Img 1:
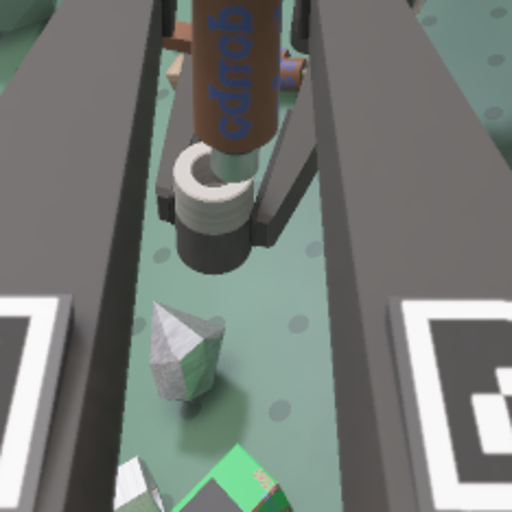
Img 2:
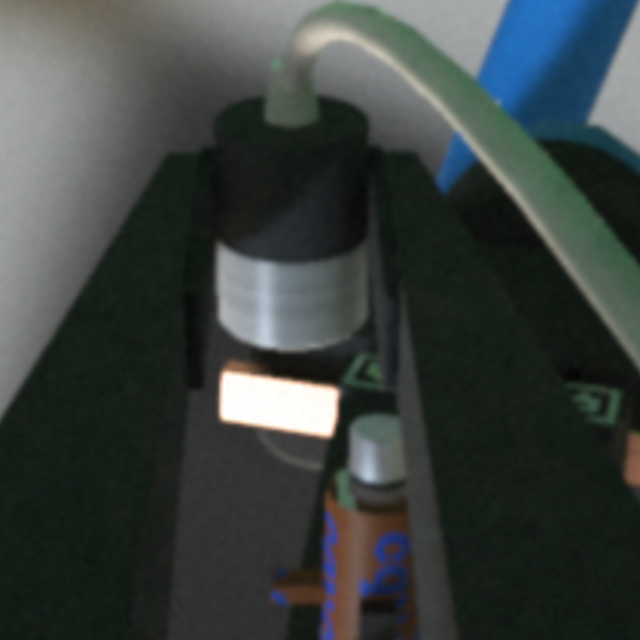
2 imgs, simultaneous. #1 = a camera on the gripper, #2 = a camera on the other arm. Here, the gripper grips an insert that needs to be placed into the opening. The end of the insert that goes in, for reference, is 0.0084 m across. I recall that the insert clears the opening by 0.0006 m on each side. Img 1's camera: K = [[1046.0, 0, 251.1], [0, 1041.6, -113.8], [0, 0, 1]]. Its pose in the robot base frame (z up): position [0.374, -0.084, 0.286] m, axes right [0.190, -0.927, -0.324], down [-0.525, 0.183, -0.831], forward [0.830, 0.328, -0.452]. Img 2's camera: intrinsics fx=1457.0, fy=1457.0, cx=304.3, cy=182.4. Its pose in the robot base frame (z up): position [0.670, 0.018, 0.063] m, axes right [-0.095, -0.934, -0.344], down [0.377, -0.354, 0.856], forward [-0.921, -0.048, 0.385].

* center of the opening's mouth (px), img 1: (214, 168)
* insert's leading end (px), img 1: (235, 166)
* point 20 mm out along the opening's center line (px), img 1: (214, 98)
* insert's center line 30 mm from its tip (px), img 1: (236, 22)
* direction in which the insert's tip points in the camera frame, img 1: [-0.02, 0.89, 0.46]
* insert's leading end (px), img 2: (381, 427)
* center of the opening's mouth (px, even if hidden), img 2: (293, 314)
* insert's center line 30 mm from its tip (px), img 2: (372, 616)
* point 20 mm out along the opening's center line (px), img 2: (294, 464)
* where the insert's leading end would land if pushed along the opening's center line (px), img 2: (385, 227)
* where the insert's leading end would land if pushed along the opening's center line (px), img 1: (233, 278)

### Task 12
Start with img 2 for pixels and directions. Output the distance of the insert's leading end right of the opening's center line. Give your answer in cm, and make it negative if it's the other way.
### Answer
1.11

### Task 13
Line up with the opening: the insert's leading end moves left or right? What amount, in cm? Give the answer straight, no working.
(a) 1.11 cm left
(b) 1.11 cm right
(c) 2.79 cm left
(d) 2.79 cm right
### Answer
a

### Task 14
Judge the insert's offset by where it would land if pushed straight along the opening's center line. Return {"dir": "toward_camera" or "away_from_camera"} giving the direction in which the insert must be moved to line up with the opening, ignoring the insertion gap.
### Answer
{"dir": "toward_camera"}

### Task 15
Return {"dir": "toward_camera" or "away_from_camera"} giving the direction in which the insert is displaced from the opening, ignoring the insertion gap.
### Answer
{"dir": "away_from_camera"}

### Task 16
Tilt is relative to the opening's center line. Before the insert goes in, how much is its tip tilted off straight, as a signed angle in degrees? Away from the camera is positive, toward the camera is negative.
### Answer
+5°

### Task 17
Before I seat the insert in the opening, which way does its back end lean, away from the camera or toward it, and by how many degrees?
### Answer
Toward the camera, by 5 degrees.
